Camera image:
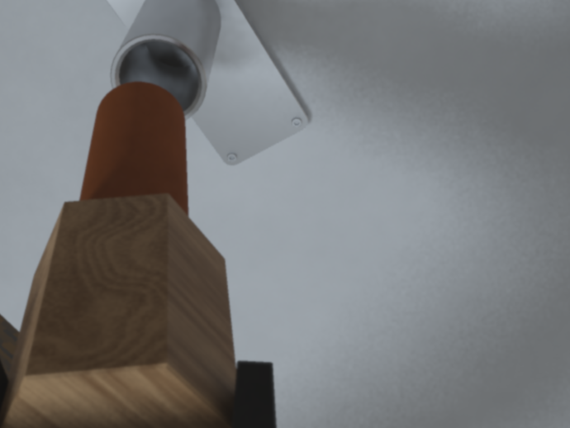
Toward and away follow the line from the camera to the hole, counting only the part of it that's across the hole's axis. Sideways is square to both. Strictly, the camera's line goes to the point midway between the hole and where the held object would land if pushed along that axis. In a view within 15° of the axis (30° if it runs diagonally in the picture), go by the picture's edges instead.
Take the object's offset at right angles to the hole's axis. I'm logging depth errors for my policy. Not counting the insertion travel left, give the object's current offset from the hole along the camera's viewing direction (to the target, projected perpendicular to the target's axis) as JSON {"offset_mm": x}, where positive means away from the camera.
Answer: {"offset_mm": -2.7}
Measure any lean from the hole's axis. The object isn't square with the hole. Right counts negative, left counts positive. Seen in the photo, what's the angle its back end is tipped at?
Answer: -7°
